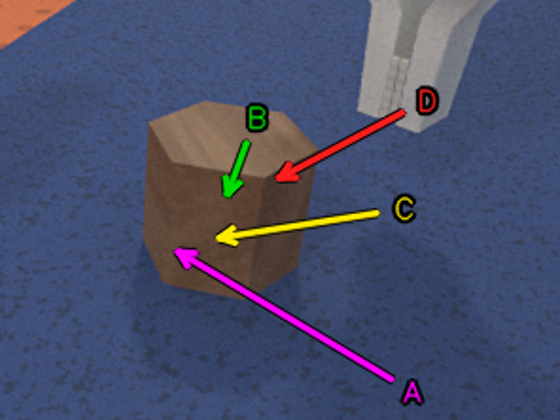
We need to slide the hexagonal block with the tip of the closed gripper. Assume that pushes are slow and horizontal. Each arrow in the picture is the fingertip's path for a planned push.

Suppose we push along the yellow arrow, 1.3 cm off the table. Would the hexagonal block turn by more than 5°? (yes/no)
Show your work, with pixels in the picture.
The push goes from [376, 213] to [219, 237].
In the picture, it goes mostly left.
The center of mass is at [224, 196]. Projected to the push's height, it's at [223, 208].
The push's line passes below the center of mass.
Pushing left, below the center of mass, turns it clockwise.
Answer: yes
